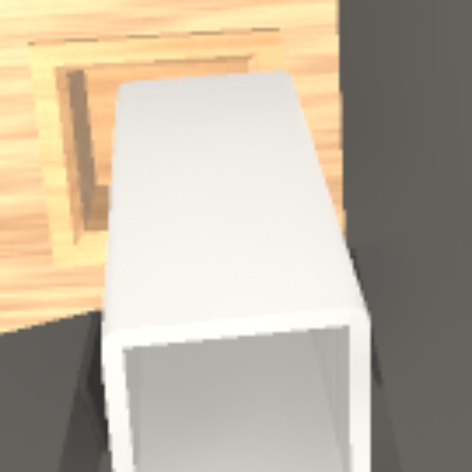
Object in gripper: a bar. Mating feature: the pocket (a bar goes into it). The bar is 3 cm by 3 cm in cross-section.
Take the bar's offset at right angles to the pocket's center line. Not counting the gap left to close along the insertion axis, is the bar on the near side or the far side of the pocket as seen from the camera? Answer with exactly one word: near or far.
near
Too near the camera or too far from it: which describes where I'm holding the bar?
Too near the camera.
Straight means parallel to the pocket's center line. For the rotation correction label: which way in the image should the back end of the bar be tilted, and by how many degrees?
Left, 4.4°
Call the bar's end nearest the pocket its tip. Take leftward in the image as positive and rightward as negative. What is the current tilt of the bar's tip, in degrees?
4.4°
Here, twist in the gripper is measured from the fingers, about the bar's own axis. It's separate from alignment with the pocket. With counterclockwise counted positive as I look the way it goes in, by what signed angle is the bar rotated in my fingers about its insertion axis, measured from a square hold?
-12.2°
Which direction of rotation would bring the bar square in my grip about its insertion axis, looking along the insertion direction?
Counterclockwise
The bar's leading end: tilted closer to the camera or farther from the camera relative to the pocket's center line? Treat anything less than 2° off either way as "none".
none
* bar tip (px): (209, 155)
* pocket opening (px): (163, 152)
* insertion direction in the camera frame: [-0.04, -0.29, 0.96]
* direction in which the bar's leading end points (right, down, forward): [-0.12, -0.32, 0.94]
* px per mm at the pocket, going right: 5.7
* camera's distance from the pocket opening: 19.1 cm
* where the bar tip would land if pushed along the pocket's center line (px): (209, 150)
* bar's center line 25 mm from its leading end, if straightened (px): (206, 227)
